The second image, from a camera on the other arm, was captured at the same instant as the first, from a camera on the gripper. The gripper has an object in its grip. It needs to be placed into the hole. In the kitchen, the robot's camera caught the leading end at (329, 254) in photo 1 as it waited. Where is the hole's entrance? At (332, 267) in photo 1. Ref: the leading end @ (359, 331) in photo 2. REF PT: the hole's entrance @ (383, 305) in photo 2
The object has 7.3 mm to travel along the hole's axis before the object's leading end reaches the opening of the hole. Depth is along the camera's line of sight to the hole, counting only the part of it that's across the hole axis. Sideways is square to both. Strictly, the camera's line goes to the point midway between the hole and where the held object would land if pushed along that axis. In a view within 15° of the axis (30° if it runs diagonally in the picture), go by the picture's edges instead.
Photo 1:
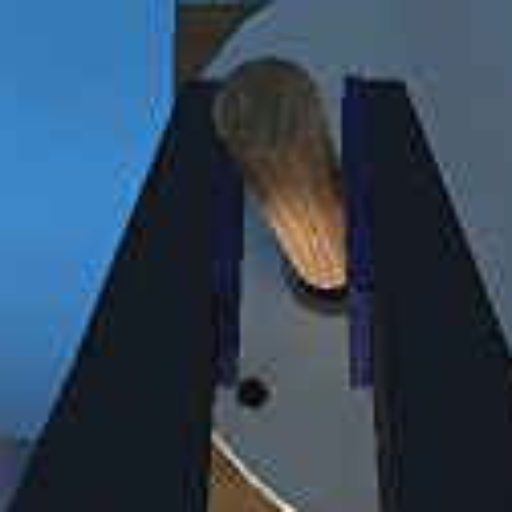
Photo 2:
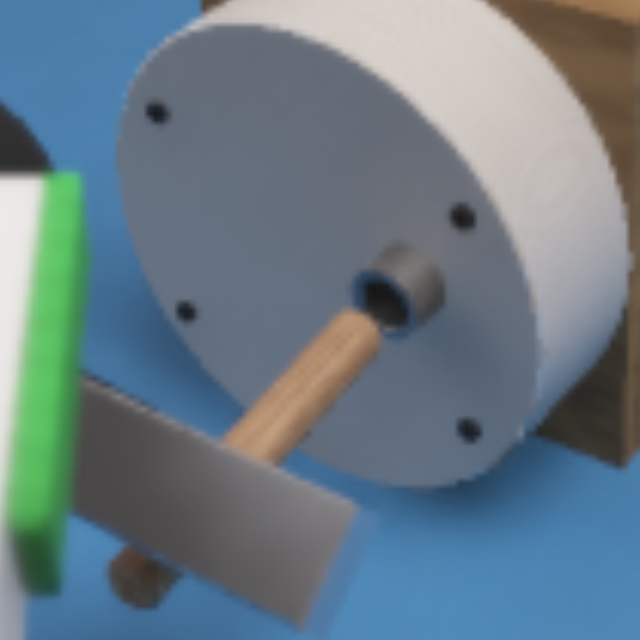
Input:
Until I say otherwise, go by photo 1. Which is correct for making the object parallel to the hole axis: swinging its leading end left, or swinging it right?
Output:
left

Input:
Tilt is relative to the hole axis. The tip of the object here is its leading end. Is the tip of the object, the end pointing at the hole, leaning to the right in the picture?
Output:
Yes

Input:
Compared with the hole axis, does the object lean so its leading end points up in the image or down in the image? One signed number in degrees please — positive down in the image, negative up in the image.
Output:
0

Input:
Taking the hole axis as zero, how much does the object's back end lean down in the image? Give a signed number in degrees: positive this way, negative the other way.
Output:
0
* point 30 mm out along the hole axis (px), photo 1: (339, 218)
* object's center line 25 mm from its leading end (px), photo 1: (310, 210)
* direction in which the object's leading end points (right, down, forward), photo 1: [0.11, 0.28, 0.95]
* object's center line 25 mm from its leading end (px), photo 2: (276, 424)
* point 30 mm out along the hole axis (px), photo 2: (268, 406)
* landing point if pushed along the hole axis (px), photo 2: (386, 308)
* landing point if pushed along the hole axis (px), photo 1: (327, 264)

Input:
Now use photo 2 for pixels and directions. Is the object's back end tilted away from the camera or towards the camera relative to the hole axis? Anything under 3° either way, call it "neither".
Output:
towards
